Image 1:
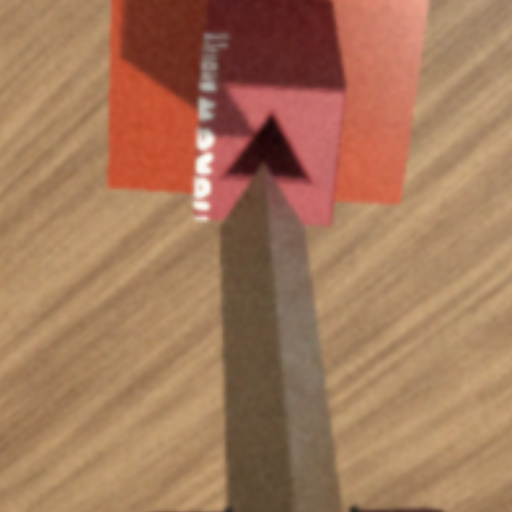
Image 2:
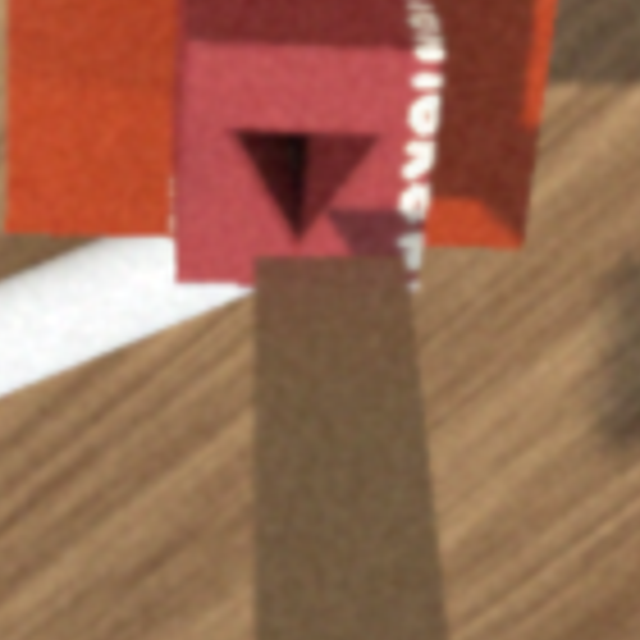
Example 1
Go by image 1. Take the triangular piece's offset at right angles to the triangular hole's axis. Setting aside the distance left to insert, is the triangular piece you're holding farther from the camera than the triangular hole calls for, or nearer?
Nearer

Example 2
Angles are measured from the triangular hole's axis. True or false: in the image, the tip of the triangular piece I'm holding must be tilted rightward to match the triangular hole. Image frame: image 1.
True

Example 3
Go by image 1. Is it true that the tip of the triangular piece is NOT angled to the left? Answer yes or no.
no

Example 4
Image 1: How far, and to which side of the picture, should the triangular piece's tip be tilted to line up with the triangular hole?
2° to the right

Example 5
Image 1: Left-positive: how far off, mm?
0.8 mm
